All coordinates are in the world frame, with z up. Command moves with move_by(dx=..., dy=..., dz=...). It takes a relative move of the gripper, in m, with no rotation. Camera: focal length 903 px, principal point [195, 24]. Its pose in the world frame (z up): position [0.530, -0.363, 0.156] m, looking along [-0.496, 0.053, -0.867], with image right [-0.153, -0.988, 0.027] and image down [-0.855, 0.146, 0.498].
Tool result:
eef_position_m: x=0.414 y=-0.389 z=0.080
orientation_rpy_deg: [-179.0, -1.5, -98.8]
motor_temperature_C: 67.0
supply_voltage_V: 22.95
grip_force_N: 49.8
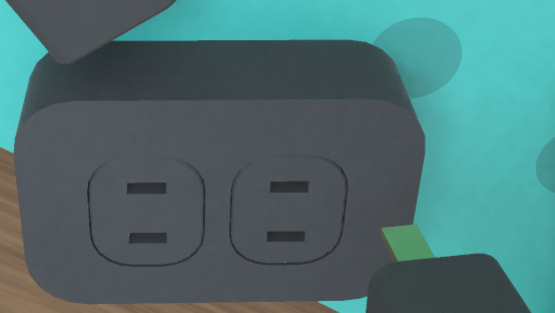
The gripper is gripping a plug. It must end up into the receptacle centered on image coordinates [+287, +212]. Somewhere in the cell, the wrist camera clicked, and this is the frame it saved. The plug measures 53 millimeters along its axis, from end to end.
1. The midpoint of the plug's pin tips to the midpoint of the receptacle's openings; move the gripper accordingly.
move_by(dx=-0.004, dy=0.017, dz=-0.019)
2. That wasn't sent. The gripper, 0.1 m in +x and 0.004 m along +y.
move_by(dx=0.100, dy=0.004, dz=0.000)
